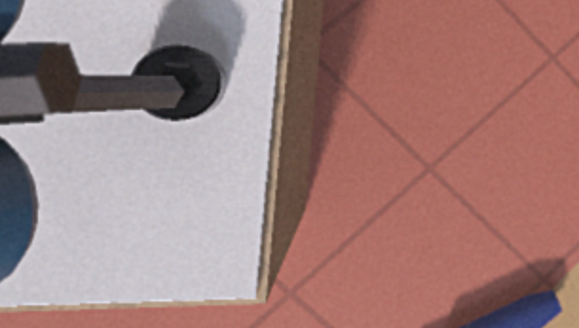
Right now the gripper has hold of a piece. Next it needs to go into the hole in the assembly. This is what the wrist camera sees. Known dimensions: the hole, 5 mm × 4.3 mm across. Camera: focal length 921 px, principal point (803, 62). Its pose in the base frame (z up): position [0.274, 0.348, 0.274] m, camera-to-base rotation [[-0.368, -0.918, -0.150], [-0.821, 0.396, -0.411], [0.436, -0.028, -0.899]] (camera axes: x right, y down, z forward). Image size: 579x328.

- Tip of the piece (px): (164, 92)
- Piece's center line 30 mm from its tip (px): (14, 95)
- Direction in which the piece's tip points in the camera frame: [-0.20, 0.02, 0.98]
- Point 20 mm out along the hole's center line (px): (145, 81)
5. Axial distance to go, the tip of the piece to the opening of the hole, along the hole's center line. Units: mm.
Hard to tell when looking along the axis: about 0 to 12 mm. A look from the side would help.
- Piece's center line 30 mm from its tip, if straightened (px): (107, 92)
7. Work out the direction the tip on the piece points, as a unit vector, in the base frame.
[-0.09, -0.23, -0.97]
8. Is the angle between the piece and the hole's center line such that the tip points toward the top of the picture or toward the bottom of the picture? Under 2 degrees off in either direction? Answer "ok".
ok
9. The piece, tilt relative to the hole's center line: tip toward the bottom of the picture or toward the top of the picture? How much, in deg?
0 degrees
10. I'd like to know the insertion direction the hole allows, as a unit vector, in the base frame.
[0.00, 0.00, -1.00]
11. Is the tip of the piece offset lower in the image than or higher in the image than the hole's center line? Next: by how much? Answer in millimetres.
Lower, 1.3 mm
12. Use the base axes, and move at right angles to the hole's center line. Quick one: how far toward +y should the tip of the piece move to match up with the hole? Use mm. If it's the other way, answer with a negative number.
-0.6
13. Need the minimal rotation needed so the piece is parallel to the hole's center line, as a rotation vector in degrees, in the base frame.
[13, -5, 0]
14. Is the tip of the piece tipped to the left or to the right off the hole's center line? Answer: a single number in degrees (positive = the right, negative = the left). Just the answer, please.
14
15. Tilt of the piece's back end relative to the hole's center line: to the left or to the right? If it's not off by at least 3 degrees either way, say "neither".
Left
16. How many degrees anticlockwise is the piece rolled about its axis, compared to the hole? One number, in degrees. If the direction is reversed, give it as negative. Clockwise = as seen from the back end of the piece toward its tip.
7
